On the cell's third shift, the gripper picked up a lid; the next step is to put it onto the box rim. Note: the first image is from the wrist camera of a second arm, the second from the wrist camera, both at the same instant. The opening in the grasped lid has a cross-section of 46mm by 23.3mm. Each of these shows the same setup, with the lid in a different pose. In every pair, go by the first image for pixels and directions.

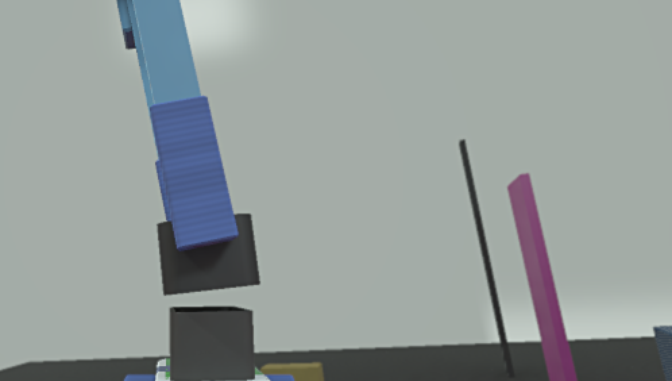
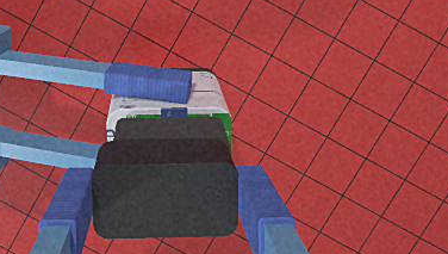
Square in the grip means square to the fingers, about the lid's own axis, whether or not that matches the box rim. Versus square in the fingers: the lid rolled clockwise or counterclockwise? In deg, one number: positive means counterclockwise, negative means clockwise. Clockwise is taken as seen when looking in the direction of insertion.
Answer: 0
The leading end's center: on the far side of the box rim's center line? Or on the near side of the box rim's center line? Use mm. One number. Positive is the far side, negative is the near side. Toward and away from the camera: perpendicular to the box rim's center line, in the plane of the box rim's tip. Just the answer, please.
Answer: -3.1
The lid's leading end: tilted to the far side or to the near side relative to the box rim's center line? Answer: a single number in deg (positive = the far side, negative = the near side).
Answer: 0
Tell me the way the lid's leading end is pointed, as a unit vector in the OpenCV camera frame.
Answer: [0.11, 0.97, -0.21]
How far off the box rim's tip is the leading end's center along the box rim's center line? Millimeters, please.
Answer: 5.3 mm

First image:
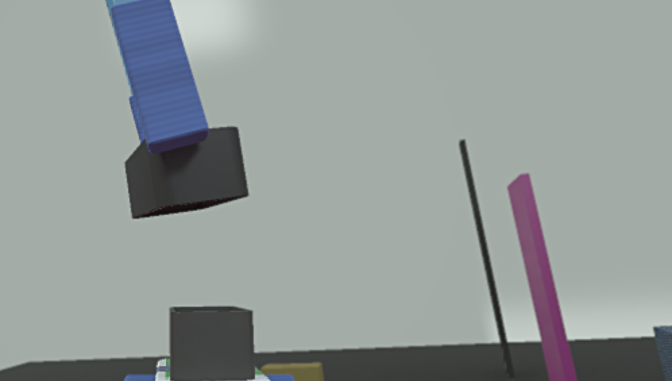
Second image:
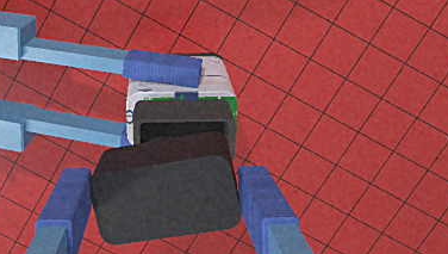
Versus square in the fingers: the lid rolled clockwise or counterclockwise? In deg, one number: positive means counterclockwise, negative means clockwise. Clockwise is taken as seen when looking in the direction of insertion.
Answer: 12
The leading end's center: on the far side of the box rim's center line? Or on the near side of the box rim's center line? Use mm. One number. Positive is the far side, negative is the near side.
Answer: -8.4
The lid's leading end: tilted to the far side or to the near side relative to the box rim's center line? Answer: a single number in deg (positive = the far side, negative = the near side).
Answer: 6
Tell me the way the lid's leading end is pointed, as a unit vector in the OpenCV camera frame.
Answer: [0.15, 0.98, -0.10]
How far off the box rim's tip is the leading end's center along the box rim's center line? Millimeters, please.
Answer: 29.4 mm
